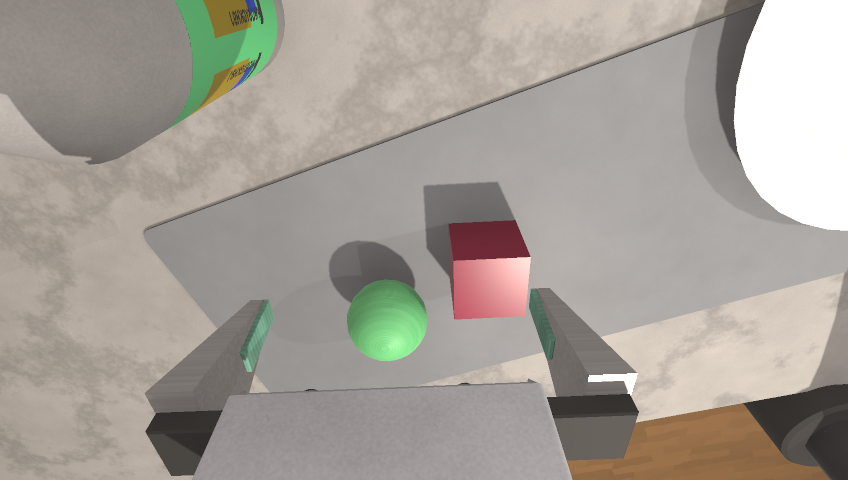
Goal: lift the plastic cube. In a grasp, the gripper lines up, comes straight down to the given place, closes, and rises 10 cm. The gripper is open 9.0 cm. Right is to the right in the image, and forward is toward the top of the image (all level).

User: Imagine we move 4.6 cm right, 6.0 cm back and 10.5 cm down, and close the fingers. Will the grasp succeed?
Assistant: Yes
